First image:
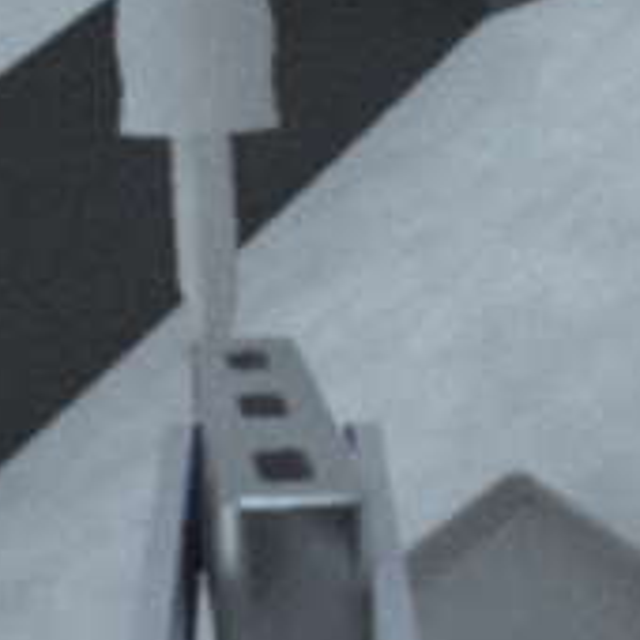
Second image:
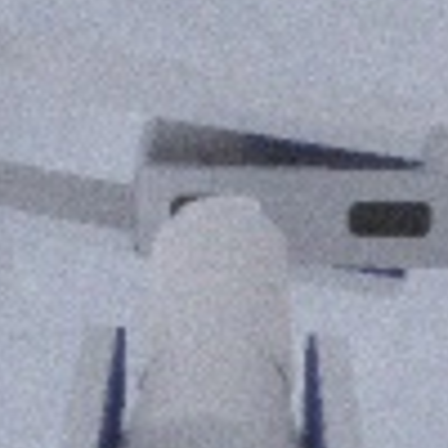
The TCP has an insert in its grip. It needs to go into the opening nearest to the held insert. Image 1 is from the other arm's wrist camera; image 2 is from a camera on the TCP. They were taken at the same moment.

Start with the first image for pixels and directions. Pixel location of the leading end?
[211, 334]

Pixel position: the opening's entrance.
[282, 465]

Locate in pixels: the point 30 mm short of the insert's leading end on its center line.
[194, 41]

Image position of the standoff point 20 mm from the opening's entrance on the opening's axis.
[279, 276]

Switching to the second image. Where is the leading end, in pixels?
[220, 204]

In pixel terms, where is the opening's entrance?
[212, 214]

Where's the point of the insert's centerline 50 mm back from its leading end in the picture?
[215, 350]

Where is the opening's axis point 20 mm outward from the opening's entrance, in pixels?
[210, 267]

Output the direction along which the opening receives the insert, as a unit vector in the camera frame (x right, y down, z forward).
[-0.02, -0.14, 0.99]

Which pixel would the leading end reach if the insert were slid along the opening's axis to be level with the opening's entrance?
[221, 170]

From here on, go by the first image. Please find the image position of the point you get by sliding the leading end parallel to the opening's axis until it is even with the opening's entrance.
[214, 464]

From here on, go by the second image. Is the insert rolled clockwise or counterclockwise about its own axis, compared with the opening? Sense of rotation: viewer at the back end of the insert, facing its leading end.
Counterclockwise

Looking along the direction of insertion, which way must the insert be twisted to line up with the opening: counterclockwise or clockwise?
clockwise

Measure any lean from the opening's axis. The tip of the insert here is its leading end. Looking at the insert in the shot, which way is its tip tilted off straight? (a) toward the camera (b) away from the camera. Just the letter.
b

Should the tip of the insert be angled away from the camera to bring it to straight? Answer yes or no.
no

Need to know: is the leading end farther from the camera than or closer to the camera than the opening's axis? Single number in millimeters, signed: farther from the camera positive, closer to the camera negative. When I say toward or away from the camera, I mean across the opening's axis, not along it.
-7

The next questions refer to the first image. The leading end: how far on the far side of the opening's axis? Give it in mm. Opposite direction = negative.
1
